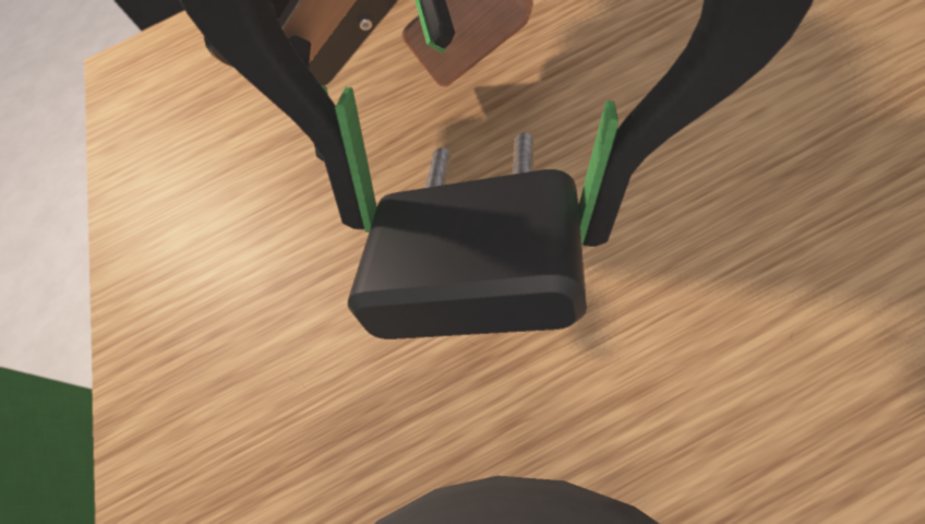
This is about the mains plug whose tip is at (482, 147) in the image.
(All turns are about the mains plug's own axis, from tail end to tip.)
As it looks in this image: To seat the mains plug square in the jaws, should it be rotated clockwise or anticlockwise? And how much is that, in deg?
clockwise, 15.8 degrees

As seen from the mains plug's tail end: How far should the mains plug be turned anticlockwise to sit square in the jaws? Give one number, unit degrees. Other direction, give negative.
-15.8

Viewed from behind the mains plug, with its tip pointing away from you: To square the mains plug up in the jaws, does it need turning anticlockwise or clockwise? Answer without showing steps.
clockwise

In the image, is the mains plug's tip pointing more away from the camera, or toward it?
away
